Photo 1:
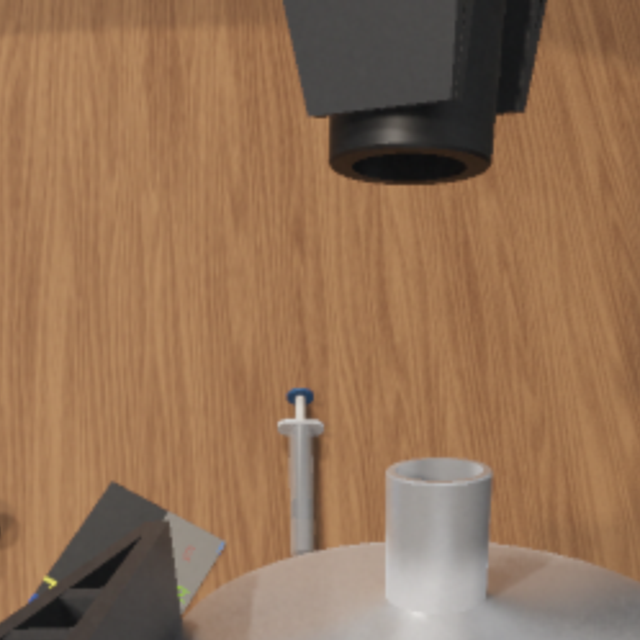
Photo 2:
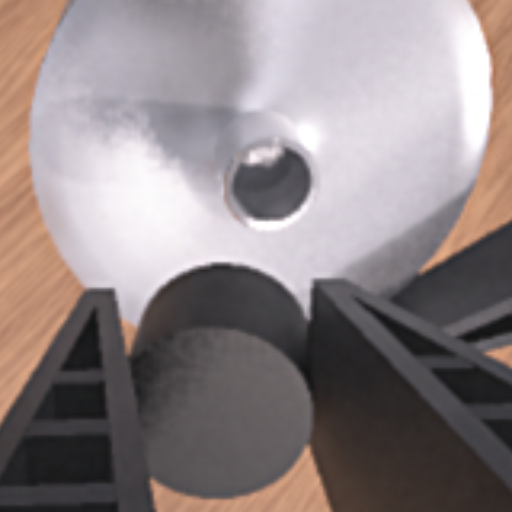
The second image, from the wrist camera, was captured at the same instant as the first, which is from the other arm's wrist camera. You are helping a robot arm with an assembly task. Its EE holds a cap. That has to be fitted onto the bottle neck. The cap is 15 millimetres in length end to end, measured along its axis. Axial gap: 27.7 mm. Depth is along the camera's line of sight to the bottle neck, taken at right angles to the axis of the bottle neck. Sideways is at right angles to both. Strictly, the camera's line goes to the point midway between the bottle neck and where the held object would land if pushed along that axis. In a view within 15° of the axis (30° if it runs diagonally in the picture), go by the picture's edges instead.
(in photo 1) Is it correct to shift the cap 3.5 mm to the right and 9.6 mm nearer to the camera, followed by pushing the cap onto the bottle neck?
Not yet. Tilt the cap's tail end 3° to the left and 8° nearer to the camera, pivoting on its leading end. Then make that move, and guide it straight on.
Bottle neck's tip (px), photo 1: (438, 469)
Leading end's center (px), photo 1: (409, 168)
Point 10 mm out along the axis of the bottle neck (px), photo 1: (441, 367)
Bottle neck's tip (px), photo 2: (271, 185)
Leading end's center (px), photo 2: (222, 342)
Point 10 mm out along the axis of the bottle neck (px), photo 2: (284, 211)
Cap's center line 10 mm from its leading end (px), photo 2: (214, 392)
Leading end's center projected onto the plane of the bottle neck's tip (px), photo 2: (202, 245)
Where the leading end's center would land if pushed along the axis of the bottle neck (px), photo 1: (405, 448)

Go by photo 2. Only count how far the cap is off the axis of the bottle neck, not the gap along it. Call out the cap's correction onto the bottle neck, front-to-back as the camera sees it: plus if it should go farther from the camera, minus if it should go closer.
-3.9 mm
